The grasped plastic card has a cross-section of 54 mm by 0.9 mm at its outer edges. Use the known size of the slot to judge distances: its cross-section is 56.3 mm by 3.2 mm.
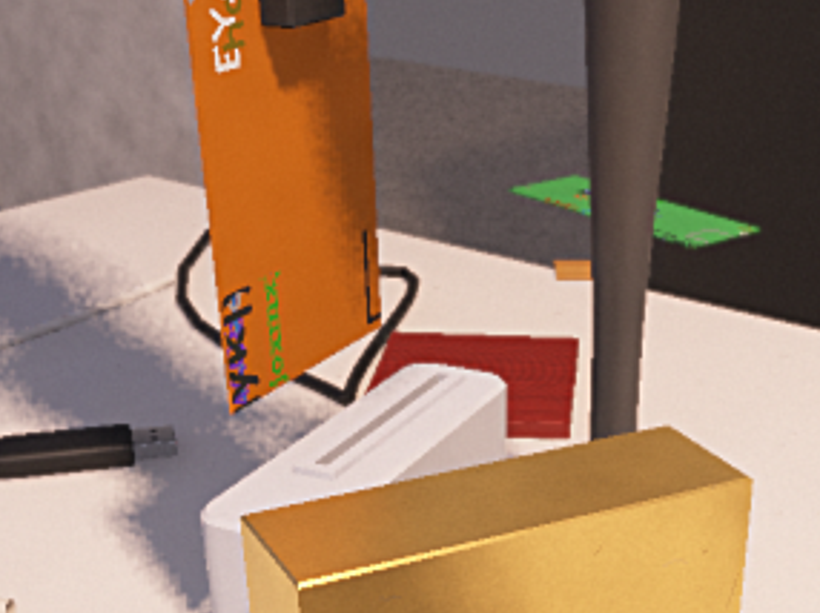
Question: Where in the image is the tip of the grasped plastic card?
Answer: [311, 367]

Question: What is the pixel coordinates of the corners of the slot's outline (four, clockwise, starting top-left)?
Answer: [313, 463], [437, 372], [449, 374], [327, 465]

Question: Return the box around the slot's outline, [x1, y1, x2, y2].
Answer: [313, 372, 449, 465]

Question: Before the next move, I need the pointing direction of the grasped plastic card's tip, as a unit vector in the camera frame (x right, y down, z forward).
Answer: [-0.01, 0.85, 0.53]

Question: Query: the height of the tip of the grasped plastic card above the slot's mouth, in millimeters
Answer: 19.3 mm

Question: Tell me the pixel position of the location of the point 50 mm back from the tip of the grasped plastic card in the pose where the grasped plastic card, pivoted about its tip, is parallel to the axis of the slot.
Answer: [291, 101]

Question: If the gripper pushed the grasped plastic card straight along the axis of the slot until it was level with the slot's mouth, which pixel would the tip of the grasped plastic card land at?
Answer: [318, 456]

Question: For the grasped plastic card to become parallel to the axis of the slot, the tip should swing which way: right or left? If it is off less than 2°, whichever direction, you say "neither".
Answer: neither

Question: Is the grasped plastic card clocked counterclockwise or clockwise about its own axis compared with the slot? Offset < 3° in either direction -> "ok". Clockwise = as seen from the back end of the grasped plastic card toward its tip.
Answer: ok

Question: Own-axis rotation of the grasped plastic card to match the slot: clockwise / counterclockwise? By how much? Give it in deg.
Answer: Counterclockwise, 1.5°

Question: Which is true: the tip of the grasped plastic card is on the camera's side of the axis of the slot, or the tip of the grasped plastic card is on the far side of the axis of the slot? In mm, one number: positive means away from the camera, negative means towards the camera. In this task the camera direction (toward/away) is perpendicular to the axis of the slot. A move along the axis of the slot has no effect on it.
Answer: -20.3

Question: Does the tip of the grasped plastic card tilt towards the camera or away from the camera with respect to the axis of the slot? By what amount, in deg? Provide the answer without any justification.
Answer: 0.0°
